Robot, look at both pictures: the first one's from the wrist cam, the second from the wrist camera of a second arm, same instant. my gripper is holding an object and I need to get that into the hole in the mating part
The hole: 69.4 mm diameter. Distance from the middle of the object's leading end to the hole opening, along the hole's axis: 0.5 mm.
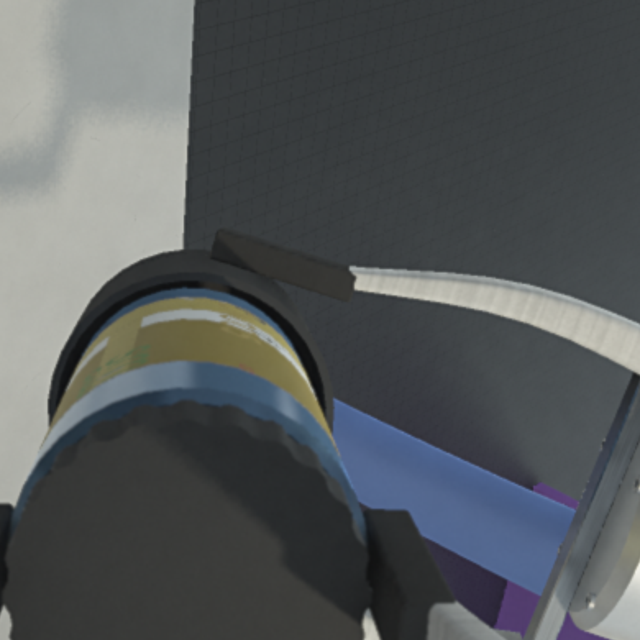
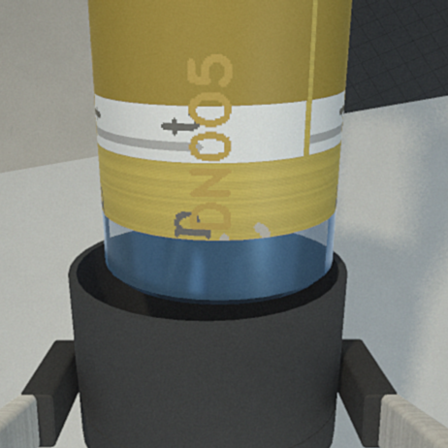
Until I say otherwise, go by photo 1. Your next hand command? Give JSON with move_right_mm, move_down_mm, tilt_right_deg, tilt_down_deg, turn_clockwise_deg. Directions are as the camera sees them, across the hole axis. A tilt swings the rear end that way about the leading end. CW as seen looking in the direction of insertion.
{"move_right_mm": 0.2, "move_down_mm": 3.2, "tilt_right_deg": 0, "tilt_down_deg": 0, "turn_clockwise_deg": 0}
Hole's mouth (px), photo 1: (190, 415)
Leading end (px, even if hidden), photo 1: (190, 403)
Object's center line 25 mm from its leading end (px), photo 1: (189, 429)
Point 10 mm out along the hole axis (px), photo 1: (190, 425)
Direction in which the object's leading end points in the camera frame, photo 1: [0.00, -0.27, 0.96]
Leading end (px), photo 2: (218, 261)
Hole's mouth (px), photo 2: (206, 264)
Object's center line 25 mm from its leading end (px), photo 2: (218, 169)
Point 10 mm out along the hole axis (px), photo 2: (206, 228)
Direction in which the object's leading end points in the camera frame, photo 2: [0.02, 0.92, 0.40]
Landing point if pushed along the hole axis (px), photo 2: (218, 262)
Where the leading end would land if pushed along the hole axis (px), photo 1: (190, 403)
